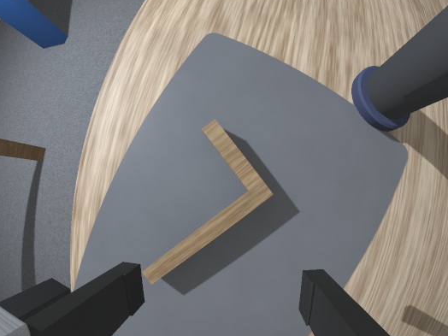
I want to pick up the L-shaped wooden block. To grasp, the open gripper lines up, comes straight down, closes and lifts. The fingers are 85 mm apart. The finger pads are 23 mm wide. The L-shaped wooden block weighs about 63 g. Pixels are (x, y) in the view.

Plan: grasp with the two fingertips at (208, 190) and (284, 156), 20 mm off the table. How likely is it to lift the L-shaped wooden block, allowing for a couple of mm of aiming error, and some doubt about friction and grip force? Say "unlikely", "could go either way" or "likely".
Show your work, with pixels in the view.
Way in: clear.
The fingers overlap it by 4 mm from their tips.
Width at the pads: 22 mm
Once gripped, the pads press on it head-on.
Weight: about 63 g
Center of mass: (212, 209), 52 mm horizontally from the middle of where it's gripped
The pads can hold that.
Answer: likely
